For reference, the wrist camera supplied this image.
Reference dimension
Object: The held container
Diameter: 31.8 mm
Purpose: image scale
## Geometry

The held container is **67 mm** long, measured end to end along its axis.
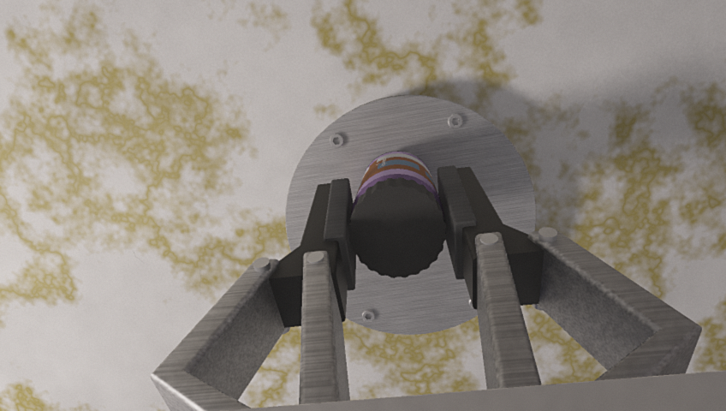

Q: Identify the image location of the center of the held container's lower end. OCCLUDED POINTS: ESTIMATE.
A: (397,185)

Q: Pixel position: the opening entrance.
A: (397,186)

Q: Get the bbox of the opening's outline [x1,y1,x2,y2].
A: [361, 150, 432, 220]

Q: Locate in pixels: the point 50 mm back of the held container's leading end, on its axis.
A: (397,216)

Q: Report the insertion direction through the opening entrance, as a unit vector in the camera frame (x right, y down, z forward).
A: [0.05, -0.26, 0.96]

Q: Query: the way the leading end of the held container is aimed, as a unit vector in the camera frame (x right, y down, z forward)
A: [0.08, -0.26, 0.96]

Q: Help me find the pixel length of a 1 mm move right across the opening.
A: 2.1

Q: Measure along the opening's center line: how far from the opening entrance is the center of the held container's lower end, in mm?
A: Hard to tell when looking along the axis: roughly 2 to 24 mm. A side view would settle it.

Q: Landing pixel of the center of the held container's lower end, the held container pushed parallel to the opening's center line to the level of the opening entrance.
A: (396,183)

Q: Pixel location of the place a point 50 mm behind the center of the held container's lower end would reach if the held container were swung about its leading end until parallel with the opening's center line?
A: (401,216)

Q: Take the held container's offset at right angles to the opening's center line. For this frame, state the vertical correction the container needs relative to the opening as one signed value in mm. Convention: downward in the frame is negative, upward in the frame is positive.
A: -1.4 mm

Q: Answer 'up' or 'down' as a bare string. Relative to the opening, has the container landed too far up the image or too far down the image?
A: up

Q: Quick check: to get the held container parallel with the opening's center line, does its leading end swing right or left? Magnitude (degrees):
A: Left, 2 deg

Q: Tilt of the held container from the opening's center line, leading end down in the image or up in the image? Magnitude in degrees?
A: 0 deg

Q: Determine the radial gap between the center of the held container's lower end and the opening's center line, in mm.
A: 1.4 mm
